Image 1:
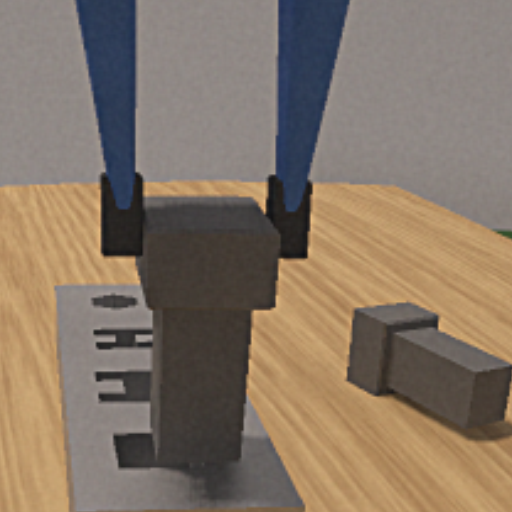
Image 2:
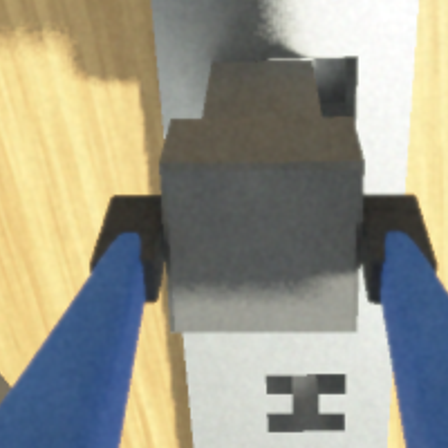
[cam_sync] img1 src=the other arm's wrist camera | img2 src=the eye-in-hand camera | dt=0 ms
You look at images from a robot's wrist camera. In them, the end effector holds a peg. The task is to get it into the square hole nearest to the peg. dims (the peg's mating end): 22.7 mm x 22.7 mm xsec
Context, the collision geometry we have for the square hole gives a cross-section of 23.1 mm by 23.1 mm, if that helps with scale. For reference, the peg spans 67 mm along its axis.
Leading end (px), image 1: (193, 441)
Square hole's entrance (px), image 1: (157, 449)
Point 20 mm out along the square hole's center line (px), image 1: (159, 382)
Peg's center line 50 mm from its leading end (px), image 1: (202, 273)
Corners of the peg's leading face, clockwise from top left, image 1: (149, 422), (226, 421), (240, 461), (157, 463)
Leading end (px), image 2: (262, 108)
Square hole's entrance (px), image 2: (305, 105)
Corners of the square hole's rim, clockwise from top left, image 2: (254, 60), (356, 57), (354, 147), (257, 149)
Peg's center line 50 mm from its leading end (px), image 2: (262, 206)
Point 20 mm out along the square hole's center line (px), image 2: (309, 145)
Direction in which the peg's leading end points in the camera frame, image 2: [0.04, -0.43, 0.90]
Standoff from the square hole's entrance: 2.5 mm
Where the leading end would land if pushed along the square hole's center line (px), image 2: (262, 103)
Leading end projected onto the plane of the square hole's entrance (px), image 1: (193, 449)

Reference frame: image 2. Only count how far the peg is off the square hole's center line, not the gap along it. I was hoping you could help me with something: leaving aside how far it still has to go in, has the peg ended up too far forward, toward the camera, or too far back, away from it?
forward

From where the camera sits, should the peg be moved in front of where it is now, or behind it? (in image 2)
behind

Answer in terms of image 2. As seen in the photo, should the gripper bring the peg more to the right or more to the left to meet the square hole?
It should bring it more to the right.

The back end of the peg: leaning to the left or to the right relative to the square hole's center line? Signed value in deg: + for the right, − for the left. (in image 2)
+0.5

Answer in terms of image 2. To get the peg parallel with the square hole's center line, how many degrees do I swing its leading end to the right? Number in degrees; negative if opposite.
+0.5

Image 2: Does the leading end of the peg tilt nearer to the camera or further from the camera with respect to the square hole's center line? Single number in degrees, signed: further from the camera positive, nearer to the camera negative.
+5.0

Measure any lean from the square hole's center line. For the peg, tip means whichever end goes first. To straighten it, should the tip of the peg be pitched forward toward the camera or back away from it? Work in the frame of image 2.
The tip should be pitched forward toward the camera.
